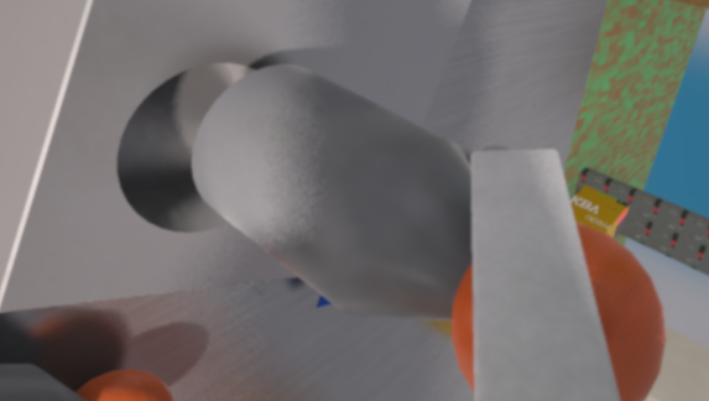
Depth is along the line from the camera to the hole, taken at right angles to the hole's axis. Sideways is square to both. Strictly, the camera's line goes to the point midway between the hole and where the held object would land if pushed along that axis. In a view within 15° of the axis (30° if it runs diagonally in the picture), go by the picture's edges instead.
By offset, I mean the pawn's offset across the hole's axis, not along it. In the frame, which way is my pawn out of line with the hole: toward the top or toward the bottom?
top
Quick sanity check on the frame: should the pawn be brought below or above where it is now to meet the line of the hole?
Below
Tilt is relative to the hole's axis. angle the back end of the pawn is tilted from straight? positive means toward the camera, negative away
-2°
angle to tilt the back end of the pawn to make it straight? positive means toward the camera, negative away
+2°
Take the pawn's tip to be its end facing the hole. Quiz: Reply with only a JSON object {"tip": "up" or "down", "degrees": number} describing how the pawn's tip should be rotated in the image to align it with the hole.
{"tip": "down", "degrees": 2}
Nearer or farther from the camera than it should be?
farther
